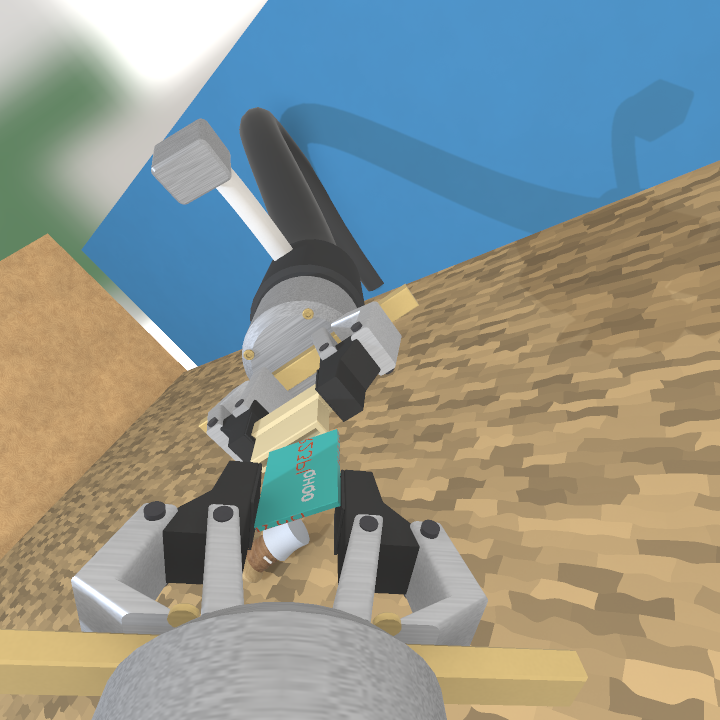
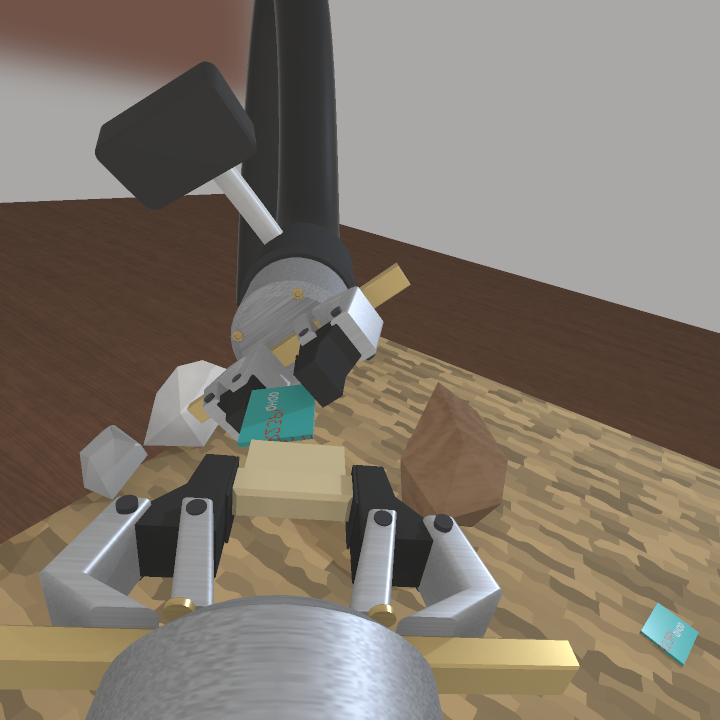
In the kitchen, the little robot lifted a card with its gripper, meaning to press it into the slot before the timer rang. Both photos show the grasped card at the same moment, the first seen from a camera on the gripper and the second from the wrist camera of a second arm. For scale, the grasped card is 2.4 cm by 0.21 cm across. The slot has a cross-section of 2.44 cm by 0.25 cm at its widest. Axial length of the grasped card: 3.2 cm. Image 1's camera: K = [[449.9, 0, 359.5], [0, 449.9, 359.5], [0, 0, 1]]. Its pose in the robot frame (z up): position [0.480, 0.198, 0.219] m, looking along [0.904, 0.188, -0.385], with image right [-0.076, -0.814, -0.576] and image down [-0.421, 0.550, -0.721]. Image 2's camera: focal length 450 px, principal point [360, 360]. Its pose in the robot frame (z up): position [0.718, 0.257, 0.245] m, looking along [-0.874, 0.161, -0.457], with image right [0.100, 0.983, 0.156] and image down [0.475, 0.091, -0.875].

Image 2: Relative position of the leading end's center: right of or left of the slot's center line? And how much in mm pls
7.1 mm left
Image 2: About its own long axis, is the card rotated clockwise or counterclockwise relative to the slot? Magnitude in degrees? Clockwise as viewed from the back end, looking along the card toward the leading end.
14° clockwise
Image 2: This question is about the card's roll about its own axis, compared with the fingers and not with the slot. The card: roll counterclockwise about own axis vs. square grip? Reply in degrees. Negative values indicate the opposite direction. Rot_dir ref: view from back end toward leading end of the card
29
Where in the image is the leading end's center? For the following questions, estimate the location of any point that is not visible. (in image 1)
[304, 442]
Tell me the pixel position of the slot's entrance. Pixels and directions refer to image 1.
[289, 448]
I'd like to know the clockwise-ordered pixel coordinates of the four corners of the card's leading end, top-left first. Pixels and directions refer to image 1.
[269, 451], [337, 428], [339, 433], [272, 456]
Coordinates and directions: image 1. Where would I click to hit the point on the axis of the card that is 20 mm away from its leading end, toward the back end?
[300, 485]
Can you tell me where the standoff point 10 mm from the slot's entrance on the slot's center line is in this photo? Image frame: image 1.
[286, 467]
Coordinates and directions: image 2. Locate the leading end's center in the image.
[275, 441]
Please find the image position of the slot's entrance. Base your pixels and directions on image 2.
[297, 450]
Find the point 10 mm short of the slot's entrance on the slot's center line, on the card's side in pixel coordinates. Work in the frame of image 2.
[299, 431]
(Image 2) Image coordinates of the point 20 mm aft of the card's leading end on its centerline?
[281, 406]
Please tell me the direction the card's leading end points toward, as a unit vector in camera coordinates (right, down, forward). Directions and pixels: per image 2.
[0.06, 0.46, -0.88]
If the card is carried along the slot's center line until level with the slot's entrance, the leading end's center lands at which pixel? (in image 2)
[274, 447]
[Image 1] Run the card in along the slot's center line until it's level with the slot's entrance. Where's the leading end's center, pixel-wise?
[304, 436]
